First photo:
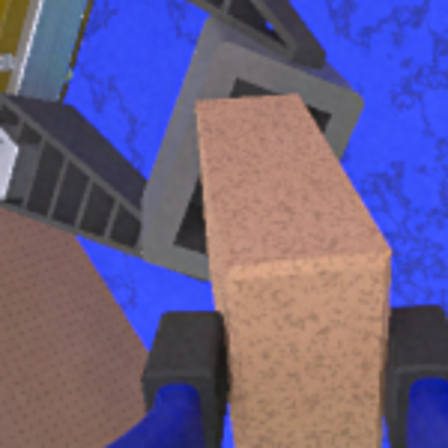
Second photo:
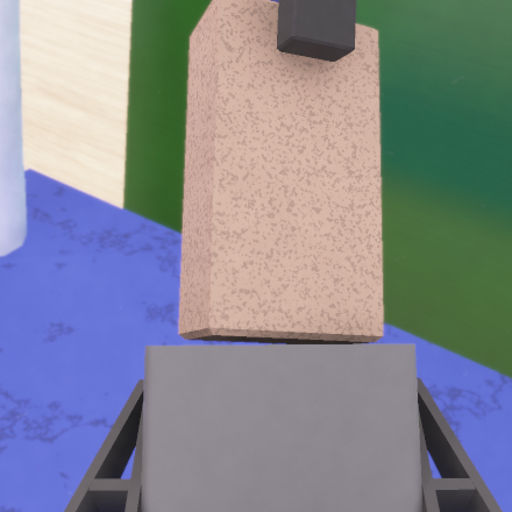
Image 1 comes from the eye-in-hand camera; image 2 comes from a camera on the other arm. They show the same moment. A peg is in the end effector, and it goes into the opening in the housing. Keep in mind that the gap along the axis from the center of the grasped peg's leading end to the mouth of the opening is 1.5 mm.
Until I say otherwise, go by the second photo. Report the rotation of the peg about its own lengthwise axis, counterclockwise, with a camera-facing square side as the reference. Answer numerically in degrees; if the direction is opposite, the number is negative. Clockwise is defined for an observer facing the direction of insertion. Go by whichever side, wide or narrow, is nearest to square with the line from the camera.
25
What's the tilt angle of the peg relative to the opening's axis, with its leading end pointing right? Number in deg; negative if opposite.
-1
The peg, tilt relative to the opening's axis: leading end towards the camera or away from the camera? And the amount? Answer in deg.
0°
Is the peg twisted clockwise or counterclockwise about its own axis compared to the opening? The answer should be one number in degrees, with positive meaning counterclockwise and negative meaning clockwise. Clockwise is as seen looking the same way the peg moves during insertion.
24
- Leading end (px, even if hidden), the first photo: (251, 184)
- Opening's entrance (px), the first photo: (250, 181)
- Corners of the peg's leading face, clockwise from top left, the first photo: (201, 104), (291, 98), (294, 254), (214, 262)
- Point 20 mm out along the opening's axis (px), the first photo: (263, 219)
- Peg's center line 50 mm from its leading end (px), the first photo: (289, 312)
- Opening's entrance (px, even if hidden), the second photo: (278, 348)
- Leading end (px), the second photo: (279, 341)
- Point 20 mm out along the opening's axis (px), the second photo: (277, 251)
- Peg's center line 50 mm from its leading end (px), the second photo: (281, 109)
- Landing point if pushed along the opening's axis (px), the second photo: (279, 348)
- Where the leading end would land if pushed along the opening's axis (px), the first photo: (250, 181)
